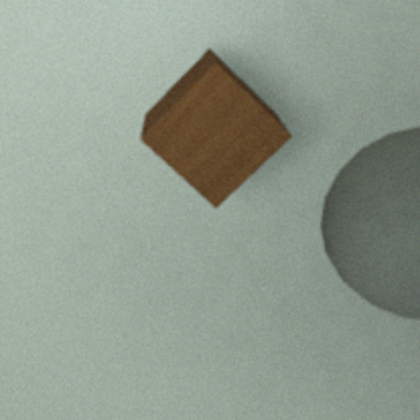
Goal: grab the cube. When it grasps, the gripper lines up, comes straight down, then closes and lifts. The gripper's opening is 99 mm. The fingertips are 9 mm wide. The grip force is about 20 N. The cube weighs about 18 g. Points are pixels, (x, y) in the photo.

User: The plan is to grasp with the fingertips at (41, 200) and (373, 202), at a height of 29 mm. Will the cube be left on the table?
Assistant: Yes
